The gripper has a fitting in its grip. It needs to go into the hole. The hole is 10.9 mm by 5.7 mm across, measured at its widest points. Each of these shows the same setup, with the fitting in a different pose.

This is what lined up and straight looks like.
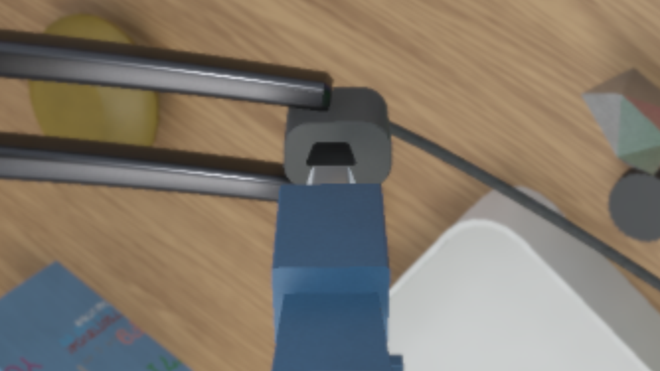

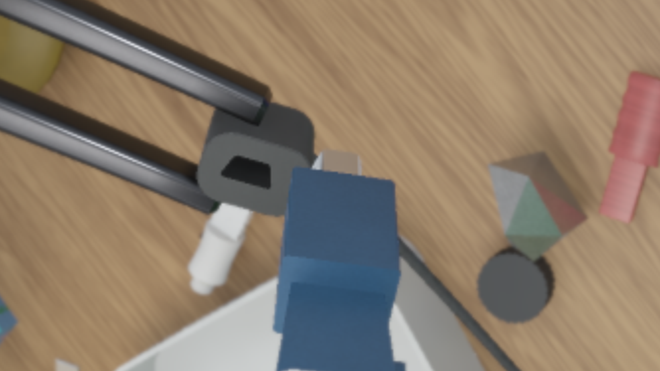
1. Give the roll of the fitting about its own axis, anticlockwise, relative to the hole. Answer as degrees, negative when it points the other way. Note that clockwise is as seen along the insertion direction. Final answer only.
10
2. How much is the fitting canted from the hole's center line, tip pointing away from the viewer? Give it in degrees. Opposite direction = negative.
-2
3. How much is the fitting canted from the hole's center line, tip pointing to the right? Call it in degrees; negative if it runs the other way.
1
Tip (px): (338, 161)
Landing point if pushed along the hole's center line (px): (338, 161)

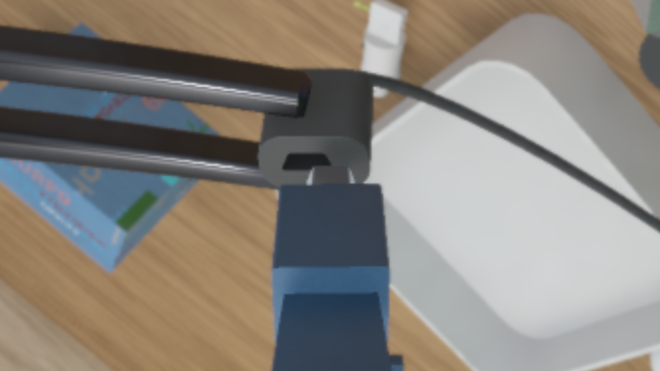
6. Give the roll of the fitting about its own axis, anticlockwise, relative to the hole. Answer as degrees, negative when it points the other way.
-1
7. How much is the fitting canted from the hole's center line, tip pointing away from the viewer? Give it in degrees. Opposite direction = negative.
22
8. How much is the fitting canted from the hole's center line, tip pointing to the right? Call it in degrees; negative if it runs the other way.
-2
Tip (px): (331, 176)
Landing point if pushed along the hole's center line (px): (332, 162)

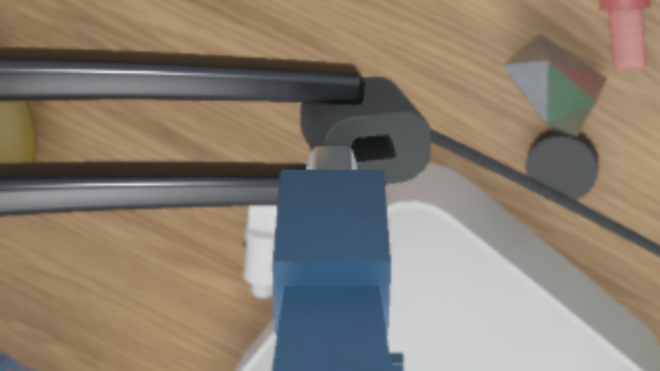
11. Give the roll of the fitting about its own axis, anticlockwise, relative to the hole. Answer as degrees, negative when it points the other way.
0
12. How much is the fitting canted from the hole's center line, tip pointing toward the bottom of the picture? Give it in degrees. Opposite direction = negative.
-2
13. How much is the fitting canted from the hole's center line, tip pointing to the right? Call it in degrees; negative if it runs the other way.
15
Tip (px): (332, 157)
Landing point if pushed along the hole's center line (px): (330, 154)

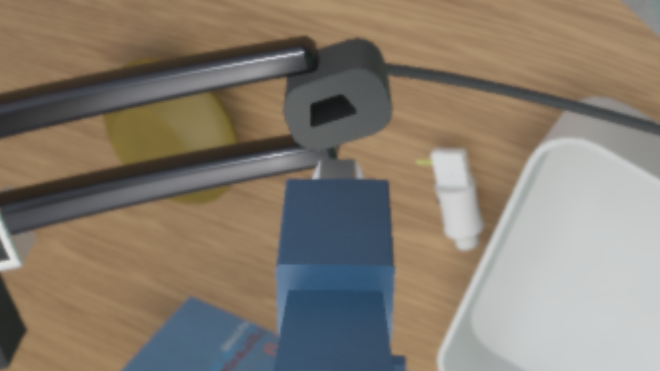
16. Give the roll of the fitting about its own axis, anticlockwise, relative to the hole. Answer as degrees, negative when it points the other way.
-20
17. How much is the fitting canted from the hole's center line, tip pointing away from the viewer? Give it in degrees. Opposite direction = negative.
-1
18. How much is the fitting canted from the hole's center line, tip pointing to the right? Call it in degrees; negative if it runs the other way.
1
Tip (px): (338, 169)
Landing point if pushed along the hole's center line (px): (338, 130)

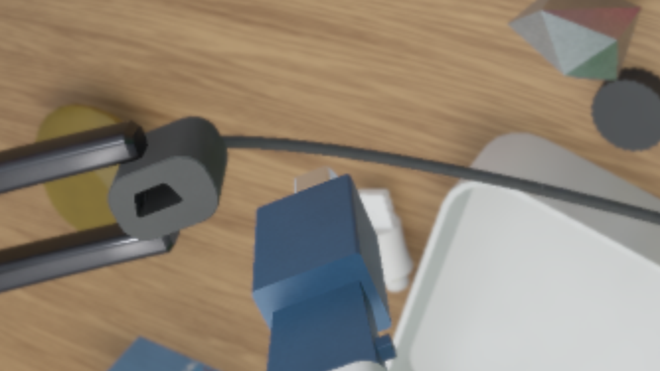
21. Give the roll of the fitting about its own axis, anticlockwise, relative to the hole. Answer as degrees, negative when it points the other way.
1
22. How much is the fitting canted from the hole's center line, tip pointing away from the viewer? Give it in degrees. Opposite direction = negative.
1
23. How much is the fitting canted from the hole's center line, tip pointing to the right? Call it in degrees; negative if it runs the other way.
-2
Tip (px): (315, 181)
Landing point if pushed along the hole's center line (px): (315, 178)

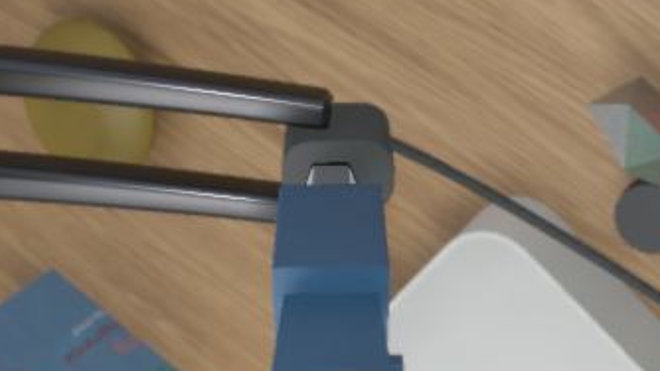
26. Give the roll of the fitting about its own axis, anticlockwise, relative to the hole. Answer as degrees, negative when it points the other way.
0
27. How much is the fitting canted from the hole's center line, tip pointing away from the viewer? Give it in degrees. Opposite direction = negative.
0
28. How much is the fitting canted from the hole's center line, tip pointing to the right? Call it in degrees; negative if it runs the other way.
0
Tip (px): (331, 176)
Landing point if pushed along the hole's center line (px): (331, 174)

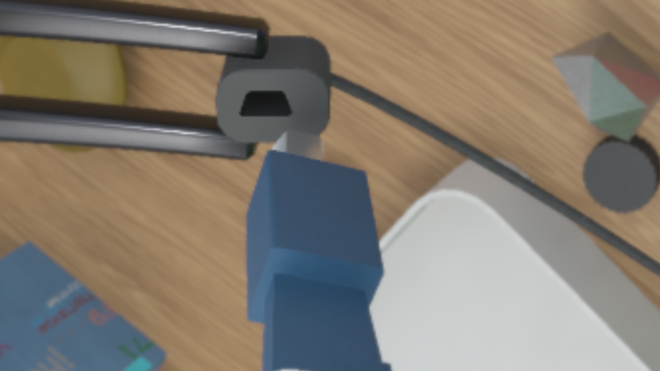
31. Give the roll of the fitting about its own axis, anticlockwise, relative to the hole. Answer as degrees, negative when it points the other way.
-18
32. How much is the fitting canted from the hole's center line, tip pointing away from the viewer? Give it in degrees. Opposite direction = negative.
-5
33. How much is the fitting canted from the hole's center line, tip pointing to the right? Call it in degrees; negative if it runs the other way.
-5
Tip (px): (301, 142)
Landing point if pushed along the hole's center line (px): (301, 129)
